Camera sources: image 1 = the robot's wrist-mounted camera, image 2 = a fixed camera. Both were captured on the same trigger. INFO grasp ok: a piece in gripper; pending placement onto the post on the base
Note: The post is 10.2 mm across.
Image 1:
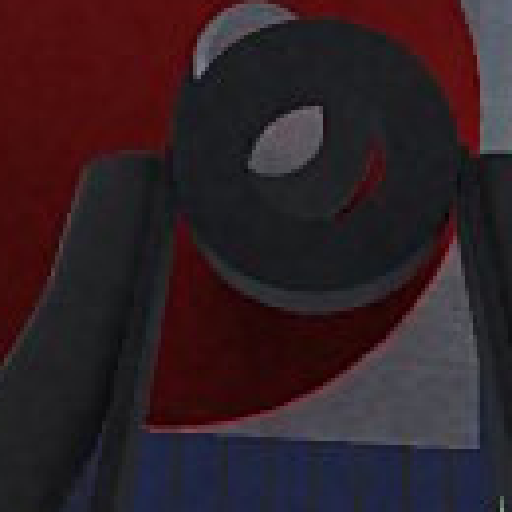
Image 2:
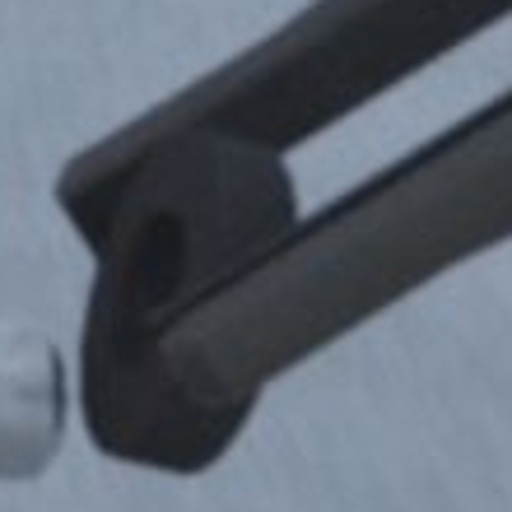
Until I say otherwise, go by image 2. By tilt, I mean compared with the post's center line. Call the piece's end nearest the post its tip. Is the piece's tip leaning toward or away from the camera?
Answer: It's leaning toward the camera.
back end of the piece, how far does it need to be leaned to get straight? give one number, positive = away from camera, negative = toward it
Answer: -5°
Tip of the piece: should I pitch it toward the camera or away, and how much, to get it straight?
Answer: Away, 5°
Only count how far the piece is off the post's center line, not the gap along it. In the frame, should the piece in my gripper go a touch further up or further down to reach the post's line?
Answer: down
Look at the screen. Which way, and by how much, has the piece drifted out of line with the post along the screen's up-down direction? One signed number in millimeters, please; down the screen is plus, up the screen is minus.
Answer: -7.3 mm
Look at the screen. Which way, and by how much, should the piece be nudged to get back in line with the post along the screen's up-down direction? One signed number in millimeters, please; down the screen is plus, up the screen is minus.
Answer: +7.3 mm
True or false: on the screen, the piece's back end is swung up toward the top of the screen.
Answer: False
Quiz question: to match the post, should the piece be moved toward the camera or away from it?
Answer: Away from it
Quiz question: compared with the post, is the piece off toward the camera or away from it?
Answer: Toward it
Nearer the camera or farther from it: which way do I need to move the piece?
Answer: Farther from it.
